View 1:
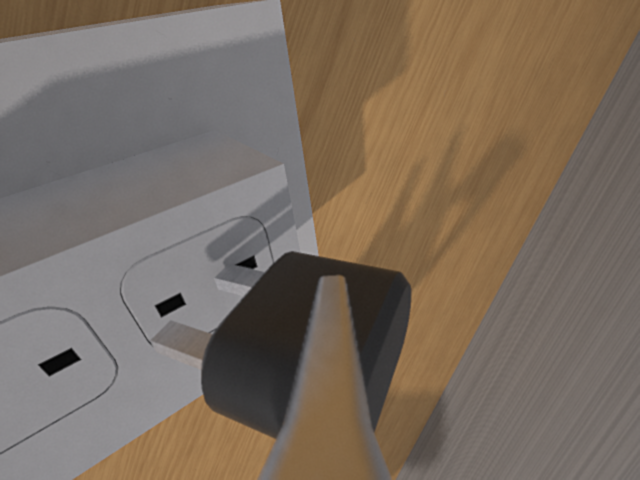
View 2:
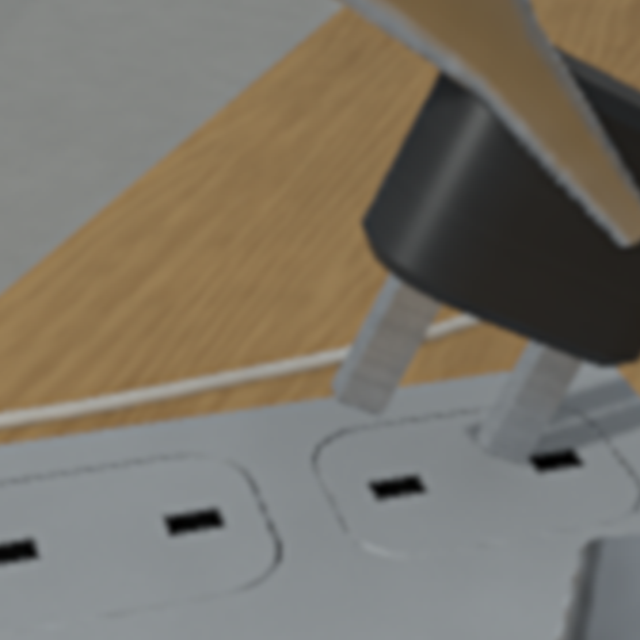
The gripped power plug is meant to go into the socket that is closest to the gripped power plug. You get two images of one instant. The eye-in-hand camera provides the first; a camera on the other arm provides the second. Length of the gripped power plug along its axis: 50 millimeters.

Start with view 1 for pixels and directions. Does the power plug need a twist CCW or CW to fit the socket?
It needs a 2° twist CCW.
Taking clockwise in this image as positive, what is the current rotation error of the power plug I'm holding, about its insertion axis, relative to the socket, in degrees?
+2°
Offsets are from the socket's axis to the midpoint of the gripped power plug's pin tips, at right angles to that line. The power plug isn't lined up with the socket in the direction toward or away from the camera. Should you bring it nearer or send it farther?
Farther
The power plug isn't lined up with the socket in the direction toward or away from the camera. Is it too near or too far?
Too near
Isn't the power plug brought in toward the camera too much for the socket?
Yes
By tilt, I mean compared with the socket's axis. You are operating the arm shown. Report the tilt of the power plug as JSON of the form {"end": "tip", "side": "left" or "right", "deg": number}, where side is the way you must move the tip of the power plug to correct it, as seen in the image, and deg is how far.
{"end": "tip", "side": "right", "deg": 28}
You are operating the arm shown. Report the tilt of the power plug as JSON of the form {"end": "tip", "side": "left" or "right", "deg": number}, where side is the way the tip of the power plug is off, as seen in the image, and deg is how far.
{"end": "tip", "side": "left", "deg": 28}
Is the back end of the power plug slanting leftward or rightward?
It slants rightward.
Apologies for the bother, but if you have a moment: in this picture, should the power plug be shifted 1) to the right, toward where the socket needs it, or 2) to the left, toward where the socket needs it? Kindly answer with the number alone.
1
